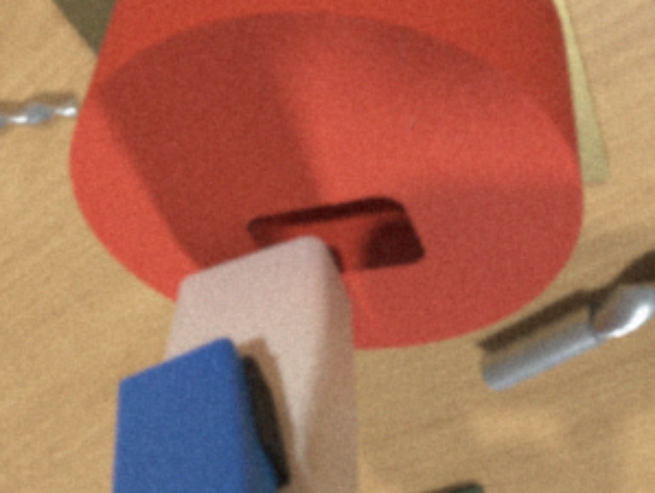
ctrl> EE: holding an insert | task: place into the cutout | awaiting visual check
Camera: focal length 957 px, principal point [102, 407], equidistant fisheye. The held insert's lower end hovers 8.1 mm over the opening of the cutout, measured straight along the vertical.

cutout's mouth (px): [336, 240]
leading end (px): [265, 298]
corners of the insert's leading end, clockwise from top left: [172, 281], [320, 231], [356, 315], [214, 359]
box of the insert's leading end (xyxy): [172, 231, 356, 359]
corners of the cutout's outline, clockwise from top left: [239, 219], [397, 192], [431, 261], [283, 282]
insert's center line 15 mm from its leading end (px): [261, 352]
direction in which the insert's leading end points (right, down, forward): [0.18, -0.63, 0.76]
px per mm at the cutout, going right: 6.2
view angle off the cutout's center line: 53°
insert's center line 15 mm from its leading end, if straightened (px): [252, 378]
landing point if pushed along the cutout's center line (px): [271, 258]
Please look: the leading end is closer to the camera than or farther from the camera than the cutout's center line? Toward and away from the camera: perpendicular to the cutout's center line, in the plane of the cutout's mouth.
farther
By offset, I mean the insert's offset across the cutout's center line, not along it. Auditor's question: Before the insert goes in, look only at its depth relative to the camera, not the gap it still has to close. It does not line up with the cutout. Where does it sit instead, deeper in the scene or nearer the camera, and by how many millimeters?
Deeper in the scene, 7.6 mm
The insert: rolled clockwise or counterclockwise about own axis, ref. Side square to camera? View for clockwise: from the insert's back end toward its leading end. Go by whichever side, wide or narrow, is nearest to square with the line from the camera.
counterclockwise
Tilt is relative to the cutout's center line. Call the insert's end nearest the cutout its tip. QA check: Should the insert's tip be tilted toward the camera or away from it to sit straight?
The tip should be tilted 24° toward the camera.
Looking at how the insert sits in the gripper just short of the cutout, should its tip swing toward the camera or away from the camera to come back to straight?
Its tip should swing 24° toward the camera.
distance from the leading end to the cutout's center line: 12.7 mm
